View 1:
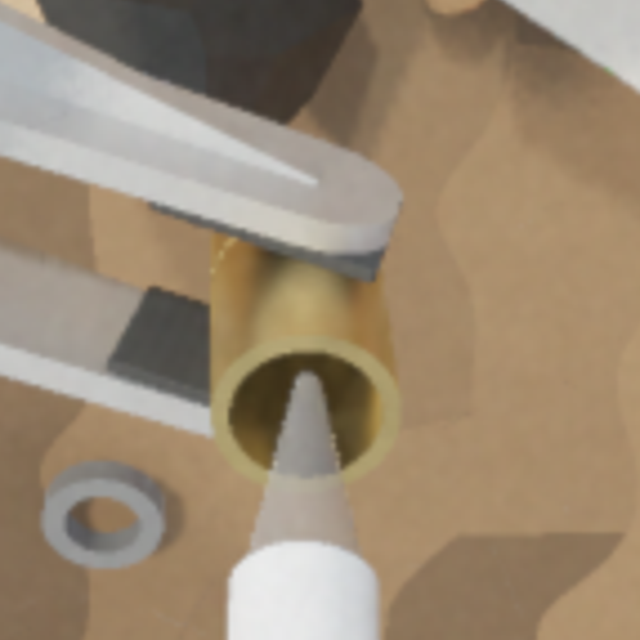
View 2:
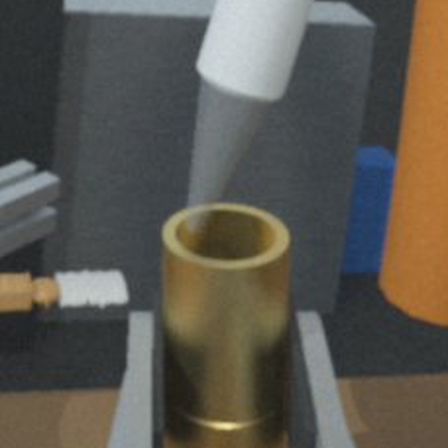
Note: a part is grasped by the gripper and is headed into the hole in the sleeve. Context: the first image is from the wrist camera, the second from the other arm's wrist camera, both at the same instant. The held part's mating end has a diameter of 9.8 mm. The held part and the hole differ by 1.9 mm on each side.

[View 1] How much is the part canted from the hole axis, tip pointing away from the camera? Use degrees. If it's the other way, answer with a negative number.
-16.4

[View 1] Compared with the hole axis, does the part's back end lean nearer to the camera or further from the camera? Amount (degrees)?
16.4° further

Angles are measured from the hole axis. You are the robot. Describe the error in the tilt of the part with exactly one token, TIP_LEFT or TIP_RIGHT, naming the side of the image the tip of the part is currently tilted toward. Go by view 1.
TIP_RIGHT

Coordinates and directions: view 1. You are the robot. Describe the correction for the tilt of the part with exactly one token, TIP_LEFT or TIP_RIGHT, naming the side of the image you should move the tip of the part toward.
TIP_LEFT

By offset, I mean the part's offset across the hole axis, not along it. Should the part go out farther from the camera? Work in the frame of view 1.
Yes

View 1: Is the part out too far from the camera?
No
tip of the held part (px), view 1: [308, 380]
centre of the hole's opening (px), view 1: [305, 415]
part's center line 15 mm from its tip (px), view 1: [305, 521]
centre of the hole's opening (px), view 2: [225, 233]
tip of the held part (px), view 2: [192, 228]
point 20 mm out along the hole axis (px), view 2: [227, 90]
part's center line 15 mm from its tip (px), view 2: [225, 124]
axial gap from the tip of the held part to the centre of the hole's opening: 1.3 mm
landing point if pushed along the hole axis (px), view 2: [192, 237]
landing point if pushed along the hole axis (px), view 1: [307, 372]

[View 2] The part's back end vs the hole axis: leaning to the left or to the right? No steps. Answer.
right

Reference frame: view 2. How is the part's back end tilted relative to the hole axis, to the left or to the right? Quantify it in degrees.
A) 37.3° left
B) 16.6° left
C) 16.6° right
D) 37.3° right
C
